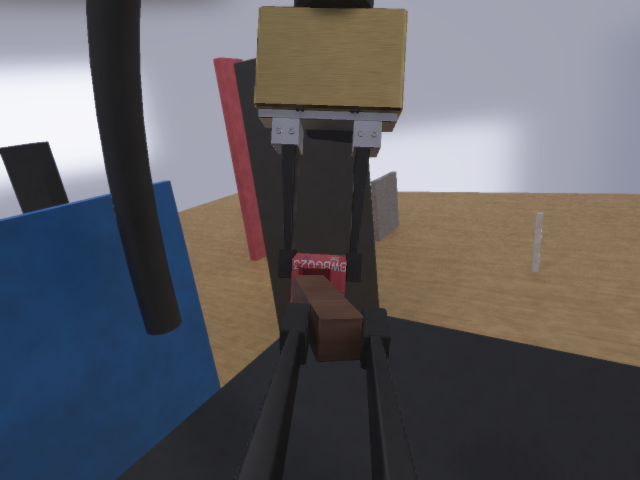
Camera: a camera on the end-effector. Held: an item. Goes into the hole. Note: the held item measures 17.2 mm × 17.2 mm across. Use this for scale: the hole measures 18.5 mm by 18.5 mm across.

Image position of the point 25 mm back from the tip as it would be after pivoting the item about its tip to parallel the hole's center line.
(303, 302)

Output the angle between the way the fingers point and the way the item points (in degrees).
23

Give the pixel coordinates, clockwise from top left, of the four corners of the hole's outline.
(299, 268), (329, 270), (328, 300), (297, 298)

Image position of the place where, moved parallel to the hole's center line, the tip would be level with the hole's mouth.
(309, 284)

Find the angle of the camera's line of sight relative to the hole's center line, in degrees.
14

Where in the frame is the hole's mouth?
(313, 284)

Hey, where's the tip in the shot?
(307, 289)

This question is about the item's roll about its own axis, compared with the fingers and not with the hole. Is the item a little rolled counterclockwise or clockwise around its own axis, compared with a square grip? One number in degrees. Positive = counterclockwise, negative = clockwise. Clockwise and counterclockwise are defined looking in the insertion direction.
0

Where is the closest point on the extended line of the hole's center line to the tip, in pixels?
(312, 290)

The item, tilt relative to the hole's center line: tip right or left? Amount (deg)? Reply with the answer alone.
15° left

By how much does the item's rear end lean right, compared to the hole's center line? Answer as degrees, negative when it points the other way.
15
